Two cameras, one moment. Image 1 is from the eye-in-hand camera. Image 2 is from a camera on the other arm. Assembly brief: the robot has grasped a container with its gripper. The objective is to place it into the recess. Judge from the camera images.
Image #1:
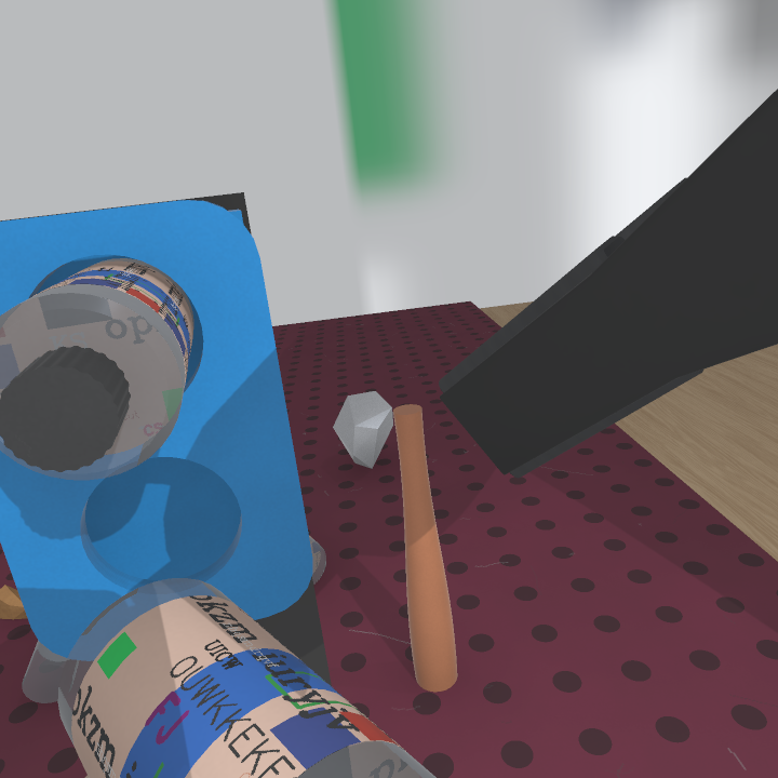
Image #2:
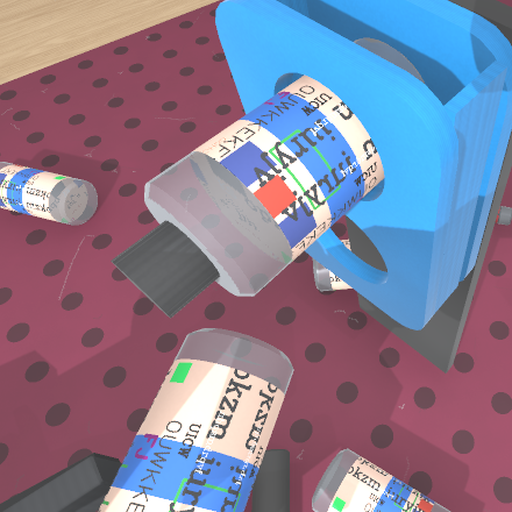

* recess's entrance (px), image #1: (163, 527)
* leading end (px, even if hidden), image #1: (152, 659)
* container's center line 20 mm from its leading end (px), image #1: (203, 724)
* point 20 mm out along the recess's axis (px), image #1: (156, 575)
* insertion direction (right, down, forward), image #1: [-0.26, -0.28, 0.92]
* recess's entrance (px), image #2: (345, 243)
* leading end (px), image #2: (243, 348)
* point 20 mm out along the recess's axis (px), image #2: (299, 287)
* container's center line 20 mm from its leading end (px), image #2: (212, 421)
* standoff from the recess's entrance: 43.1 mm
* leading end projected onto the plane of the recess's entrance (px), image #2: (348, 248)
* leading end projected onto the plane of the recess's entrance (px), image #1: (169, 534)
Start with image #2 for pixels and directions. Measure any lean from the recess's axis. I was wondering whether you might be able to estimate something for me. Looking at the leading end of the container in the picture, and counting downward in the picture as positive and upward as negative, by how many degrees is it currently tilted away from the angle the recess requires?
-23°
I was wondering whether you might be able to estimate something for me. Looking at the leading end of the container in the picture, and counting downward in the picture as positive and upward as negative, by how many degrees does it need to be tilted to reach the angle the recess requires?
+23°
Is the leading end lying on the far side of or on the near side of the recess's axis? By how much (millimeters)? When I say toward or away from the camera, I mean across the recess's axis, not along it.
1.4 mm to the far side
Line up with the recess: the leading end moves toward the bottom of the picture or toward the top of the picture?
up
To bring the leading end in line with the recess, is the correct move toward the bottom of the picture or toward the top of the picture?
up
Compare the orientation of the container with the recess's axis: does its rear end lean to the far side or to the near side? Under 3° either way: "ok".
near side
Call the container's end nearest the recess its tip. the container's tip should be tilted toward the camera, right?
yes
